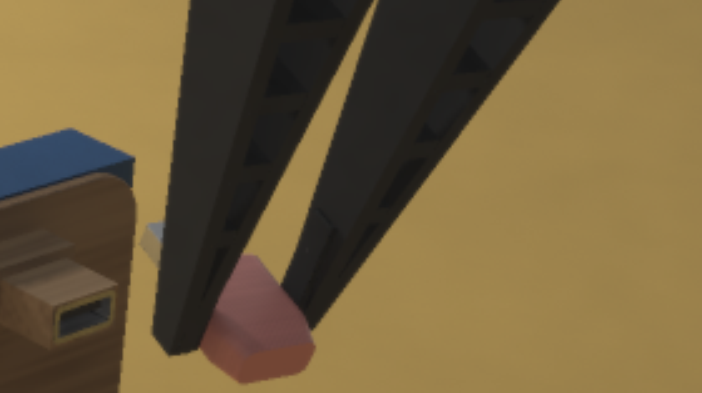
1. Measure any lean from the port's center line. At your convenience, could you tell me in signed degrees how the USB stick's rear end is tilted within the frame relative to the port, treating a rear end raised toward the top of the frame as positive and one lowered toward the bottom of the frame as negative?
-22°

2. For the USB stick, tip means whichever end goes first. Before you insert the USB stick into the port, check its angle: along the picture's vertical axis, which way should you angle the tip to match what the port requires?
Down

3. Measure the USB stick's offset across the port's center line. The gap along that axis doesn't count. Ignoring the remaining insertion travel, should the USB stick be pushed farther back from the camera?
Yes.

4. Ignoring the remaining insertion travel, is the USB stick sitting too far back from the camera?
No.

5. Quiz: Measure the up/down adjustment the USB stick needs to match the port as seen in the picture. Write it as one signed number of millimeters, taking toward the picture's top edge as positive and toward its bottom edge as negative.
-19.5 mm

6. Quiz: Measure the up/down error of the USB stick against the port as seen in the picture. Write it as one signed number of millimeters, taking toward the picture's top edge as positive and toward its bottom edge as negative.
+19.5 mm

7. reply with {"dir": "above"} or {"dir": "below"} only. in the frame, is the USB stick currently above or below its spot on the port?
{"dir": "above"}
